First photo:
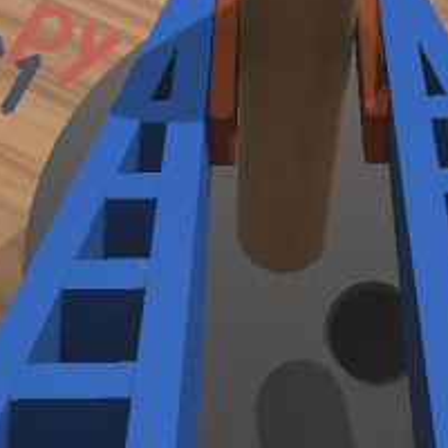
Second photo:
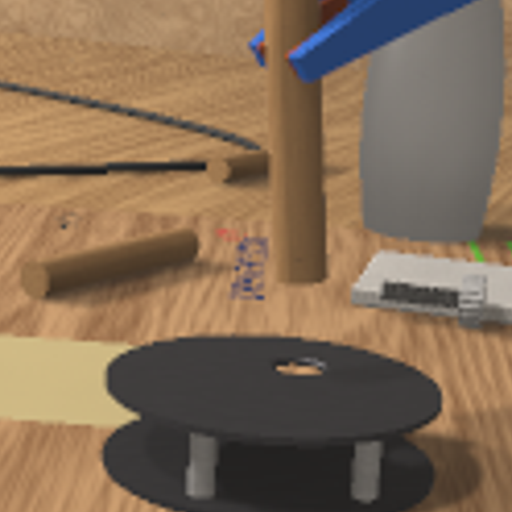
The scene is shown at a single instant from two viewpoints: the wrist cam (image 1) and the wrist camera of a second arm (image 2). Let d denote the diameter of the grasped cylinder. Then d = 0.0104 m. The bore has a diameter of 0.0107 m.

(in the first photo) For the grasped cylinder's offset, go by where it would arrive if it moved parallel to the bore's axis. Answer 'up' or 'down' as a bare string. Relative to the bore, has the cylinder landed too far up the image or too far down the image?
up
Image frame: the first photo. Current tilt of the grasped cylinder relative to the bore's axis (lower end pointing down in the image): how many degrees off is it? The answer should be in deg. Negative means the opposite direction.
6
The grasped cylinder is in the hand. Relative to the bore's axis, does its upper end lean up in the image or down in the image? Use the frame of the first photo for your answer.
Up
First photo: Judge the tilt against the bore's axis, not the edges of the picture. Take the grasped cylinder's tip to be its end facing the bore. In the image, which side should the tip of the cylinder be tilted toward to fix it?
Right
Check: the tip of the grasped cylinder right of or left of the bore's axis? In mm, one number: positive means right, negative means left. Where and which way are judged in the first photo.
-10.6
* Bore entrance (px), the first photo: [374, 333]
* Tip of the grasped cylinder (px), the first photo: [283, 226]
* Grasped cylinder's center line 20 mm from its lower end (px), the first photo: [288, 145]
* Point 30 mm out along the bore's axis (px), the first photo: [385, 262]
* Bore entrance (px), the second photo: [298, 365]
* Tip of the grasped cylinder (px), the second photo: [301, 278]
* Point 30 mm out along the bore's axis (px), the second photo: [310, 221]
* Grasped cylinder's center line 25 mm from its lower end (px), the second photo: [296, 151]
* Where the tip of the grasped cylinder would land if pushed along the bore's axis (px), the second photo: [293, 382]
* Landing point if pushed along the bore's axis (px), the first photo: [284, 278]
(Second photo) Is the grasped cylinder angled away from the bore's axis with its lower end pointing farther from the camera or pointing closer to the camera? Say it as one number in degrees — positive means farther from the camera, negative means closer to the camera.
1
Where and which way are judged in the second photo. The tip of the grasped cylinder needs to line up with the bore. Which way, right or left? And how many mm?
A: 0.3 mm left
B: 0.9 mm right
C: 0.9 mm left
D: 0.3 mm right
B
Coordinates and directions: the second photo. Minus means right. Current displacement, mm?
0.9 mm
